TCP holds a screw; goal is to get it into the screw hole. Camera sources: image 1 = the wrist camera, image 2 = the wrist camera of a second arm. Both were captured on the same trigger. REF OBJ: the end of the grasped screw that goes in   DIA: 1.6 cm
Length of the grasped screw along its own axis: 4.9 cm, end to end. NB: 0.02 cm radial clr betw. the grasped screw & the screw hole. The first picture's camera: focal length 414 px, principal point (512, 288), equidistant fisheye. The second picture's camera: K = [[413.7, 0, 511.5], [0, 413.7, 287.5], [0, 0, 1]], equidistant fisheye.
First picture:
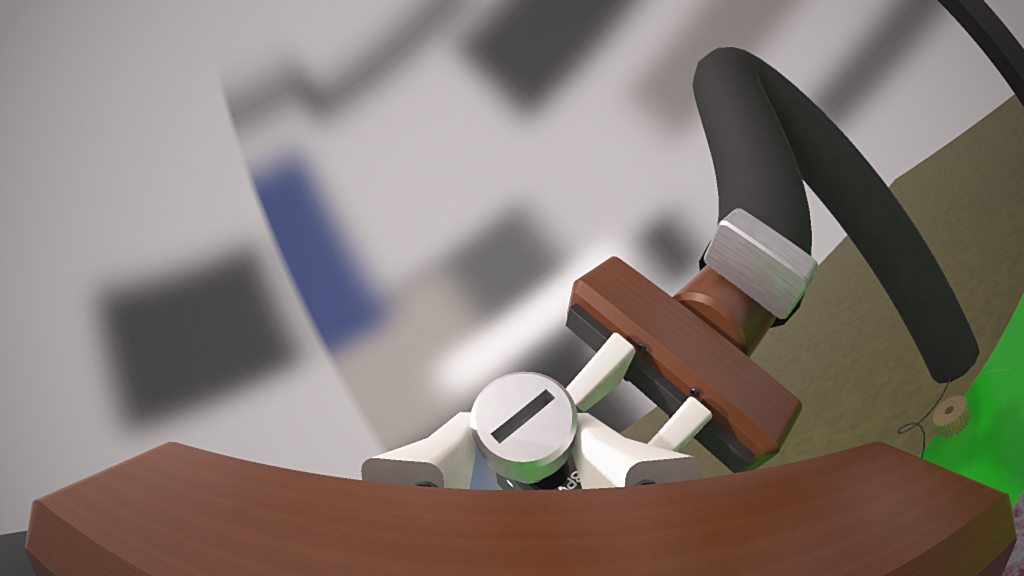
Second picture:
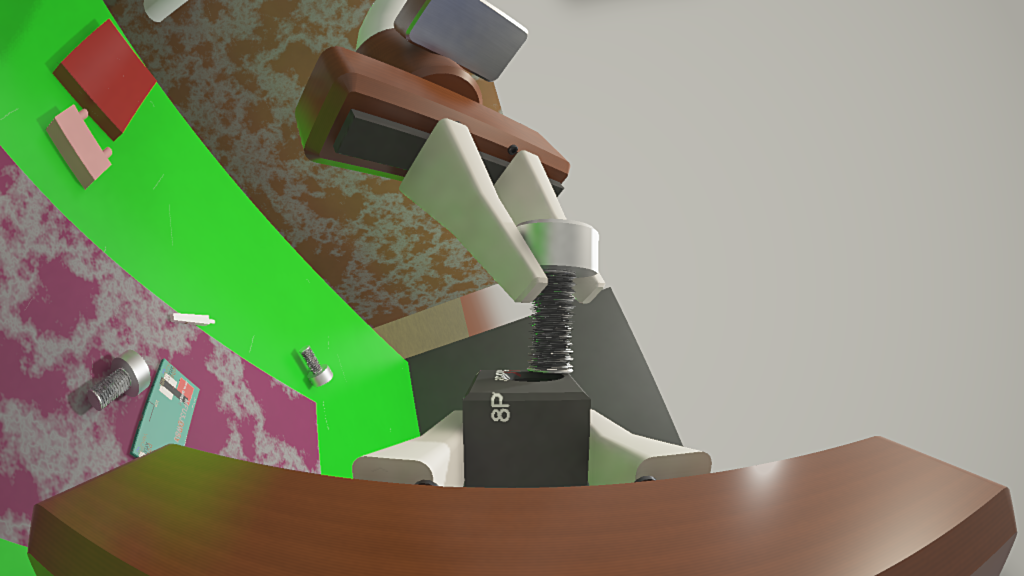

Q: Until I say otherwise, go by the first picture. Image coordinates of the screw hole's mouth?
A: (548, 468)

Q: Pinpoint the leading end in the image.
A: (529, 464)

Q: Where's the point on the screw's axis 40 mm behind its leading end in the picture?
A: (524, 427)

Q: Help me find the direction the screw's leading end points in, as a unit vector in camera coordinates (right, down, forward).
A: [0.07, 0.65, 0.75]

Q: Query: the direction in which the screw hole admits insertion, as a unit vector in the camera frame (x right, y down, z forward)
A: [0.00, 0.66, 0.75]

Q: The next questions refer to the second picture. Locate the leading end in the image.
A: (549, 371)

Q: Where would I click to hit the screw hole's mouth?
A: (533, 376)

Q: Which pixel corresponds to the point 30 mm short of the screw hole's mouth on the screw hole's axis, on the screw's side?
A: (533, 284)

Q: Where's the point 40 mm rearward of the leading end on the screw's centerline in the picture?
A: (554, 254)

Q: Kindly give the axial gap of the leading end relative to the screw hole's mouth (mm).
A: 0.7 mm

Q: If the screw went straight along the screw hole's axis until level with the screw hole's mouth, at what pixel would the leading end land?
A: (549, 373)

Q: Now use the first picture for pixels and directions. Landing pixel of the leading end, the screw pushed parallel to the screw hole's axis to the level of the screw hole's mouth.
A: (529, 465)

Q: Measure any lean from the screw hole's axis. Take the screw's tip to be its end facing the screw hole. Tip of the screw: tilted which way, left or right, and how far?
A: 4° to the right

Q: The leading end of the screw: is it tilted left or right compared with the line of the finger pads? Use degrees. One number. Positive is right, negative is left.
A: +4

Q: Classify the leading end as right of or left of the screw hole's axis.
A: left

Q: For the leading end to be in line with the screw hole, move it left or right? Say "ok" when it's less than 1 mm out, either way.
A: right

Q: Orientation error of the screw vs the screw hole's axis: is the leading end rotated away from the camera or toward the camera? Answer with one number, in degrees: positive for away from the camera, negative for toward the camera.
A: +1

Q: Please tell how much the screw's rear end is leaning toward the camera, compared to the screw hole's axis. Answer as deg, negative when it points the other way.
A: +1

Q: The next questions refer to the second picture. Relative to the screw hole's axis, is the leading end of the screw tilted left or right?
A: left
